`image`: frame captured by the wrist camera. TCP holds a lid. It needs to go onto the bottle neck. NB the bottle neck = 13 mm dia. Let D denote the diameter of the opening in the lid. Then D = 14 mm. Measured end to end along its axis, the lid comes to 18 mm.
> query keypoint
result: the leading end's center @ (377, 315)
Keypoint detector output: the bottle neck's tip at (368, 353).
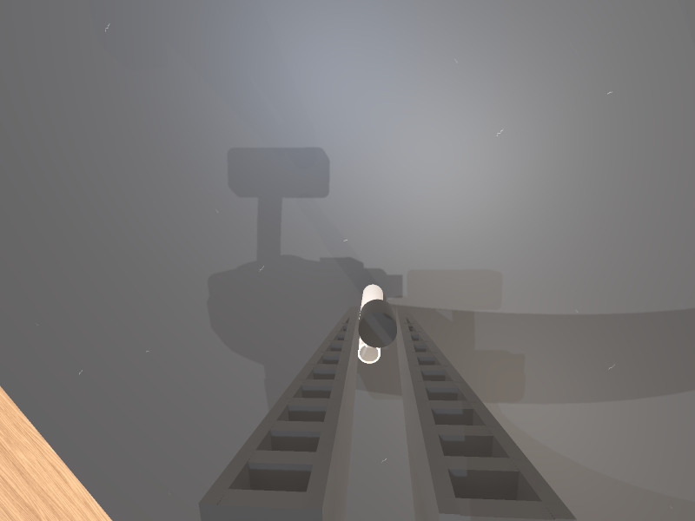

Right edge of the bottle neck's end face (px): (380, 354)
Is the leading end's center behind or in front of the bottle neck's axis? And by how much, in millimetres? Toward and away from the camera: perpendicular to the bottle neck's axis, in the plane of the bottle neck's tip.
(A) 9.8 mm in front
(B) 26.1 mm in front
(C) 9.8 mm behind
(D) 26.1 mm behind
B
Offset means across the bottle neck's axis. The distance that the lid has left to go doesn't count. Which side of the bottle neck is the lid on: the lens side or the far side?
the lens side
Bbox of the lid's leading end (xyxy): [360, 299, 395, 331]
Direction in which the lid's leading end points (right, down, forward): [0.08, -0.23, 0.97]
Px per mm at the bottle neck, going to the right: 1.8
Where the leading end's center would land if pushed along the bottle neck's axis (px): (377, 310)
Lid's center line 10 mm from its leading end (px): (377, 323)
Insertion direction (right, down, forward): [0.09, -0.24, 0.97]
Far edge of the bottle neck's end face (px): (368, 363)
